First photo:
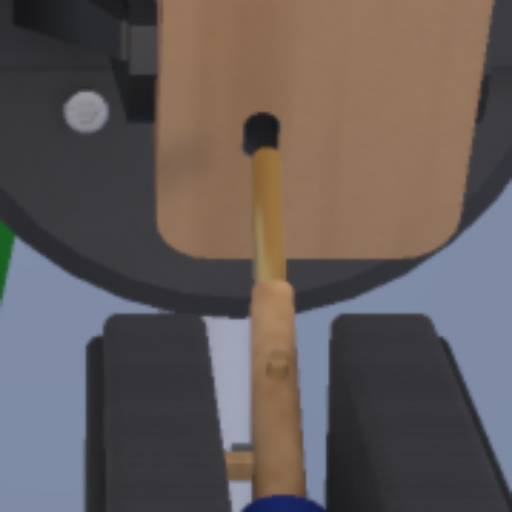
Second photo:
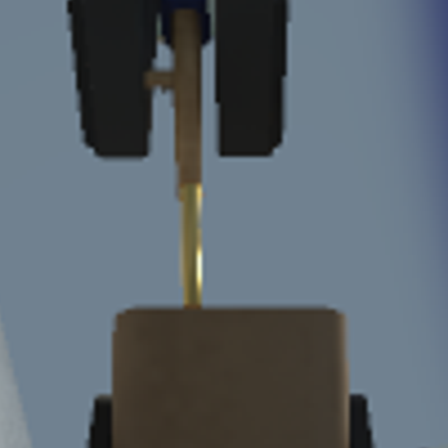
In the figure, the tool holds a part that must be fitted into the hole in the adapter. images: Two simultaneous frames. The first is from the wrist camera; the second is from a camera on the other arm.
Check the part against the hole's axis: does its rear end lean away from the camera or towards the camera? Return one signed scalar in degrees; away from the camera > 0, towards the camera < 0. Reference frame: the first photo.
1
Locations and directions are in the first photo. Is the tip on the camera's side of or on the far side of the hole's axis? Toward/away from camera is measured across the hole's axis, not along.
Camera's side
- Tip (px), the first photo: (265, 167)
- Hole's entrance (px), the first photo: (261, 136)
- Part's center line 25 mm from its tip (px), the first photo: (276, 443)
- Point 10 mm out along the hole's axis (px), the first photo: (269, 232)
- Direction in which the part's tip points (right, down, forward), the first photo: [0.03, -0.68, 0.73]
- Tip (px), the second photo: (193, 309)
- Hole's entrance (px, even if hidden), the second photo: (192, 347)
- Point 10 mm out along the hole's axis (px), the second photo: (192, 257)
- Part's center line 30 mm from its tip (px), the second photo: (186, 51)
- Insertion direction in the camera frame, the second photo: [0.00, 0.98, -0.19]
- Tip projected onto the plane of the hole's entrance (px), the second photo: (192, 350)
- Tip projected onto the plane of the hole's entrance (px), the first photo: (261, 124)
